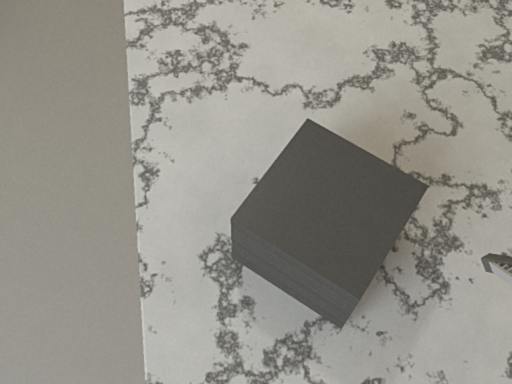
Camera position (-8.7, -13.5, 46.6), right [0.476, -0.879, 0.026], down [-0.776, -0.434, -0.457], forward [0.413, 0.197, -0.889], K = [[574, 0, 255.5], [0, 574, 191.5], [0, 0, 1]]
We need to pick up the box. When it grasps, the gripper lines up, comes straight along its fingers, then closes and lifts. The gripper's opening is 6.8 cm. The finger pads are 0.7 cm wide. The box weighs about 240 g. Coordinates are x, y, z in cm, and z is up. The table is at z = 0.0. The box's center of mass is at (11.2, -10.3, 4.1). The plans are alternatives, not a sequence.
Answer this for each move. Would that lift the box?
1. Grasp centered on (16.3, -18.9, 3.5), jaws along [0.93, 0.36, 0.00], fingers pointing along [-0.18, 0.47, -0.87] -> No
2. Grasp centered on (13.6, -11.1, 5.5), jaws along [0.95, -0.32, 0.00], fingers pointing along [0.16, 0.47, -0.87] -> No
